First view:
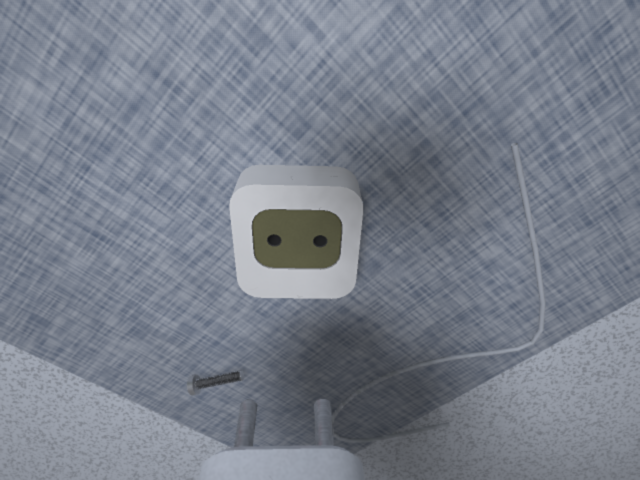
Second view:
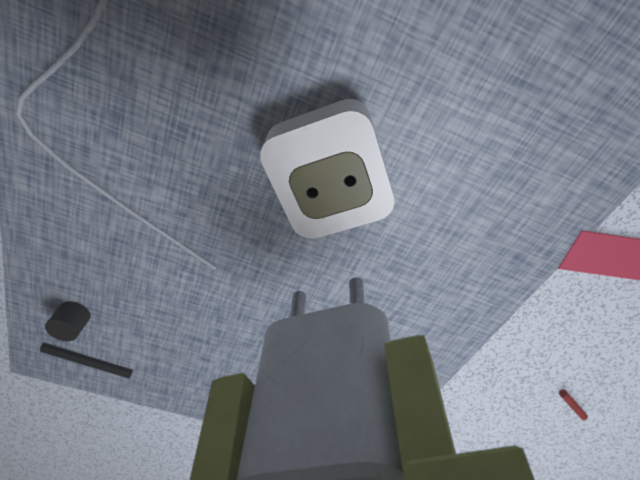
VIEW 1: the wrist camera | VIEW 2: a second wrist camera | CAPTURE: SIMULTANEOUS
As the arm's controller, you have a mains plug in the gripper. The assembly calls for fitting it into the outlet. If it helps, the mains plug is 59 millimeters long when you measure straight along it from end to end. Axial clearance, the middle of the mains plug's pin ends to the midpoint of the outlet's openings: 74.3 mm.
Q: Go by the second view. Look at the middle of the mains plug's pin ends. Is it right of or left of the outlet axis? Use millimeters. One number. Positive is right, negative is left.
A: -0.2

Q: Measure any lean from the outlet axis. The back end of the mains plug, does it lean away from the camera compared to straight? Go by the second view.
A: Yes

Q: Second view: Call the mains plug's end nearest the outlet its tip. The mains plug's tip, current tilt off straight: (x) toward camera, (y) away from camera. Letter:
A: x

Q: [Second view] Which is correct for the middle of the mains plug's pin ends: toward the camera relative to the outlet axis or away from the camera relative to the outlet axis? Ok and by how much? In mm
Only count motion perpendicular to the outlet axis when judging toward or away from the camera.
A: toward, 1.8 mm

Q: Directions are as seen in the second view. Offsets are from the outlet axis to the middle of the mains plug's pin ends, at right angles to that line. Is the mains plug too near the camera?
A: Yes
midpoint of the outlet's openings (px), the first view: (297, 240)
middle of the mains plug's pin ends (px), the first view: (285, 403)
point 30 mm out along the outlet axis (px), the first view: (294, 287)
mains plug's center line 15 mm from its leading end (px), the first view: (283, 460)
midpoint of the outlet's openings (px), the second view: (331, 187)
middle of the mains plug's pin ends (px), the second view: (327, 288)
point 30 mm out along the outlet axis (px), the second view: (330, 220)
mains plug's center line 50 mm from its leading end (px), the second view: (321, 449)
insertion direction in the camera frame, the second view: [0.04, -0.56, 0.83]
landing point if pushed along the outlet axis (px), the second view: (330, 183)
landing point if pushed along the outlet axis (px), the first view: (296, 244)

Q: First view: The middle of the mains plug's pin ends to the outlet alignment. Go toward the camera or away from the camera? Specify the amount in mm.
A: toward, 1.8 mm

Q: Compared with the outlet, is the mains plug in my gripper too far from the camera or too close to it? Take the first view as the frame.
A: It's too far from the camera.
